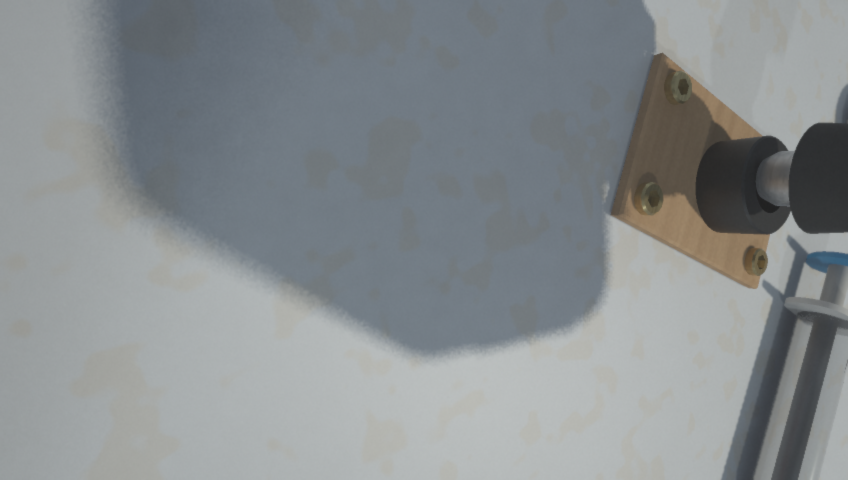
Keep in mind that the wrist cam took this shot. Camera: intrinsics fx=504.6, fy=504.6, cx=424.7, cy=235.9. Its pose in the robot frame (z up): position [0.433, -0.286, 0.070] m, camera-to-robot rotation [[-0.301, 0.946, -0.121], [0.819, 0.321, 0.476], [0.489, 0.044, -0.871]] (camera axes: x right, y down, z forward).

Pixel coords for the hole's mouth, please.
(771, 185)
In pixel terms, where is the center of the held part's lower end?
(767, 178)
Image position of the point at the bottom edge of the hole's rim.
(770, 213)
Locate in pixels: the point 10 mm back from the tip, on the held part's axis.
(823, 178)
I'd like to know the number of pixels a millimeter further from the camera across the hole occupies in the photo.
2.6
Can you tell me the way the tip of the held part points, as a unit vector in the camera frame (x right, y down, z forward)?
[-0.49, -0.10, 0.87]
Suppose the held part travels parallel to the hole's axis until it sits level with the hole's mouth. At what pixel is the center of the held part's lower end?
(765, 178)
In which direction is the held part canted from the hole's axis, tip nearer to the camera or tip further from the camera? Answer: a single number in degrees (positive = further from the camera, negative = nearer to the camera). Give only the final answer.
0
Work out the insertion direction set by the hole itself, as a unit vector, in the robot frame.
[0.00, 0.00, -1.00]
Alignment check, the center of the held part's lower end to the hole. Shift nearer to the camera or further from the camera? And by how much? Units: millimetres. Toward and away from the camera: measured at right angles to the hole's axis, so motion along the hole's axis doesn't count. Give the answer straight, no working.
further, 2.3 mm
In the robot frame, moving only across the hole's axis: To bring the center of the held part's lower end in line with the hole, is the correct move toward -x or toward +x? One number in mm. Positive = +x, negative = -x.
0.4
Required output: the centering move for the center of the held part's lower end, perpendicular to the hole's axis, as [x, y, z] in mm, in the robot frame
[0.4, 2.7, 0.0]
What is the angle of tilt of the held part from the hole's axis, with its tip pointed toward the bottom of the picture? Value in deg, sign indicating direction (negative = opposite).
-3
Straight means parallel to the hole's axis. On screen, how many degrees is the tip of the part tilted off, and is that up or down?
3°, up
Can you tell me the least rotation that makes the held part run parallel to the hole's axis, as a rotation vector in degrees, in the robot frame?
[1, -3, 0]
